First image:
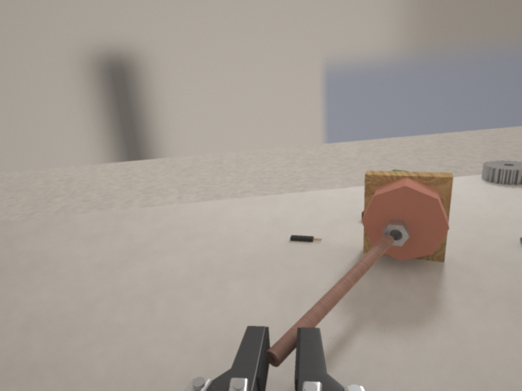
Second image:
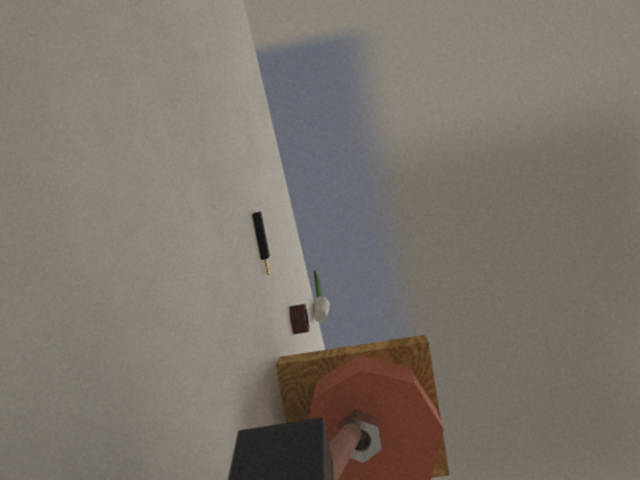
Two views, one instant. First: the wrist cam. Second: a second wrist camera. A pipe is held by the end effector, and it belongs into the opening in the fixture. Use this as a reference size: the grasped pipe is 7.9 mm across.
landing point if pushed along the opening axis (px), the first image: (388, 238)
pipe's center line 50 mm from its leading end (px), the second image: (337, 453)
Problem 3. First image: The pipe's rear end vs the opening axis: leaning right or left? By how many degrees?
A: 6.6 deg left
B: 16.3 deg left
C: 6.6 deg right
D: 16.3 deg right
B
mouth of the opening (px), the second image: (359, 440)
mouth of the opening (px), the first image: (395, 235)
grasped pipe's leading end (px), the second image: (351, 434)
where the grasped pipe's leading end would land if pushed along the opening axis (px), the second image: (351, 431)
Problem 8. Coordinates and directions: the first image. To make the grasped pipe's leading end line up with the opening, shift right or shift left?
right
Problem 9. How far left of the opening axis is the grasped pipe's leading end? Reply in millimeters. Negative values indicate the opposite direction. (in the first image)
3.9
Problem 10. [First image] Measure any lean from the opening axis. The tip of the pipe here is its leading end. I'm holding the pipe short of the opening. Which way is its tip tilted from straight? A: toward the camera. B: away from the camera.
A
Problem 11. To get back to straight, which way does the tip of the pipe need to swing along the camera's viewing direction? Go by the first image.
Away from the camera
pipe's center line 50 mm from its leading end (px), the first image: (356, 272)
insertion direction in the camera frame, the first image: [0.40, -0.32, 0.86]
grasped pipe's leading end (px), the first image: (388, 239)
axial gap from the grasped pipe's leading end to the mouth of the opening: 2.6 mm
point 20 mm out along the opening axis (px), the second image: (360, 463)
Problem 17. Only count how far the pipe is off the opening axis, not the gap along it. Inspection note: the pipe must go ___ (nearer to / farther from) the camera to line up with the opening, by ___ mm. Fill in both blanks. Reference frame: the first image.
Nearer to, 3.2 mm
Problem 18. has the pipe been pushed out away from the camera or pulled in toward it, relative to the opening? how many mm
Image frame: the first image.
pushed out away from the camera, 3.2 mm
